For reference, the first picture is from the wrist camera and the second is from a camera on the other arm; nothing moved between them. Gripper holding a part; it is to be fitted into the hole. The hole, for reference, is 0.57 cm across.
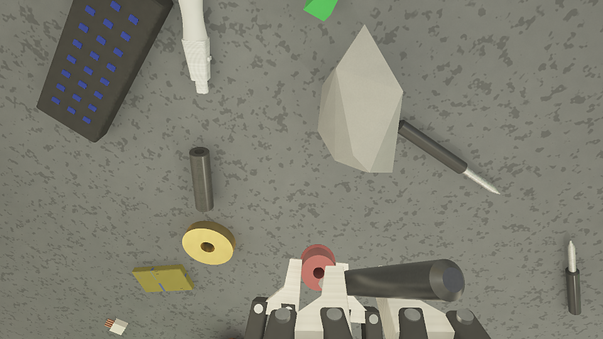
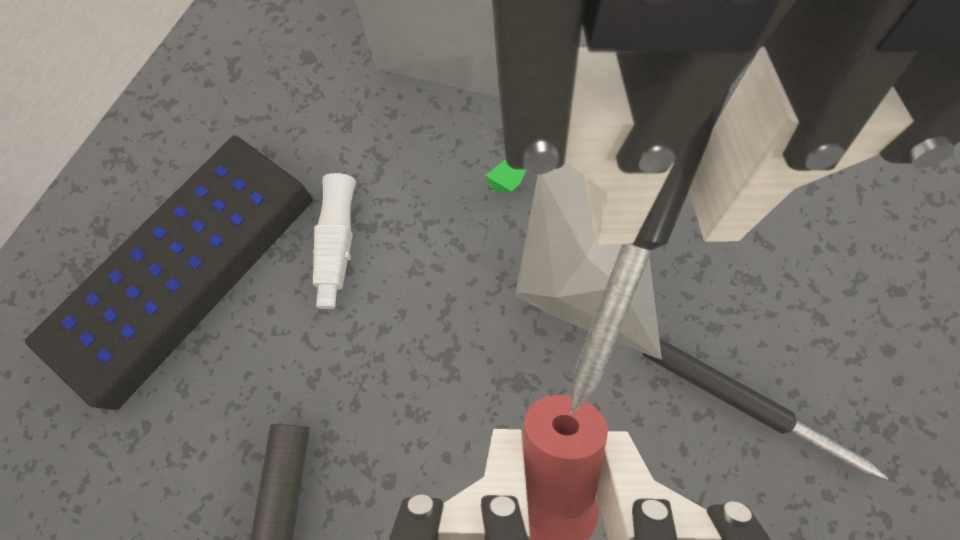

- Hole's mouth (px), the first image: (318, 272)
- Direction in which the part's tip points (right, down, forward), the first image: [-0.26, 0.31, 0.92]
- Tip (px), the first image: (319, 283)
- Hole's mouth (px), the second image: (565, 425)
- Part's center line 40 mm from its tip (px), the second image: (645, 224)
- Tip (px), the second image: (572, 412)
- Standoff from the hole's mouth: 0.0073 m
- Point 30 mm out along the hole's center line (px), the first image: (320, 288)

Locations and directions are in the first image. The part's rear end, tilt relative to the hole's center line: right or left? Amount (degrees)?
Right, 17 degrees

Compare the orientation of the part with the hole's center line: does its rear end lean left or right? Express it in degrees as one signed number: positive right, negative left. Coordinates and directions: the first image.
+17

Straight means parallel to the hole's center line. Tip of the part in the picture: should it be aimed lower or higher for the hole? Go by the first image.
higher

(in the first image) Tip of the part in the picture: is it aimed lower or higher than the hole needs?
lower

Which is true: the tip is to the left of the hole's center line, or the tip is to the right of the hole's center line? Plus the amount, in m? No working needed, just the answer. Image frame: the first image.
0.0000 m
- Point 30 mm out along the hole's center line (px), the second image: (580, 311)
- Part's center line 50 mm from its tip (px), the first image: (363, 282)
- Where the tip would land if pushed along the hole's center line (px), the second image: (568, 437)

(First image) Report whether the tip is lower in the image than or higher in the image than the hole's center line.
Lower
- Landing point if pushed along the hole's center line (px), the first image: (318, 279)

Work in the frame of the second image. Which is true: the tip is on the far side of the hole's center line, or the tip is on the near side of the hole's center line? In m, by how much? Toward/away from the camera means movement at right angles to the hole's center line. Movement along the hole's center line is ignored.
Near side, 0.0033 m

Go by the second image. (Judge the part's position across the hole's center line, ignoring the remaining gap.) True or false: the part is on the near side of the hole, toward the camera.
True
